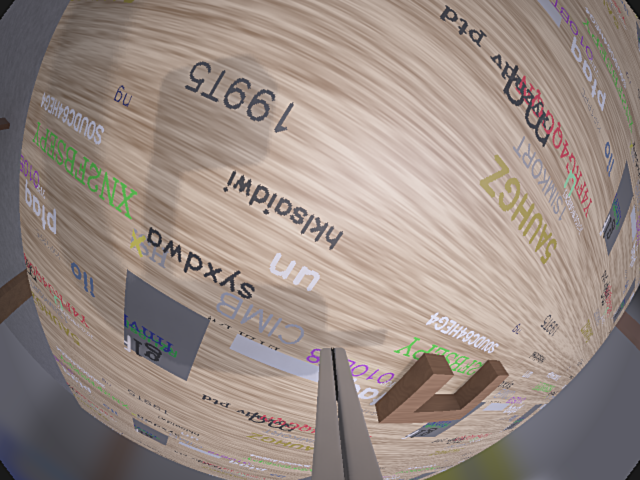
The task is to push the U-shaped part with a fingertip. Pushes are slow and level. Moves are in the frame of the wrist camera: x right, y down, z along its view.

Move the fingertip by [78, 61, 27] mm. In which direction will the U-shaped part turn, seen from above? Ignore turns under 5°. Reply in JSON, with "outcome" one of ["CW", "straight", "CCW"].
{"outcome": "straight"}

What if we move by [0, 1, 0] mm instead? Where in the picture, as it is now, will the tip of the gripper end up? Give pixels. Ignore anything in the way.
[332, 352]

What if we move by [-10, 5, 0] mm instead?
[312, 360]

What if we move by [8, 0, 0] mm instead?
[349, 349]

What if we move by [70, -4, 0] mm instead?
[463, 331]

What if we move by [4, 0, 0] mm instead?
[341, 350]
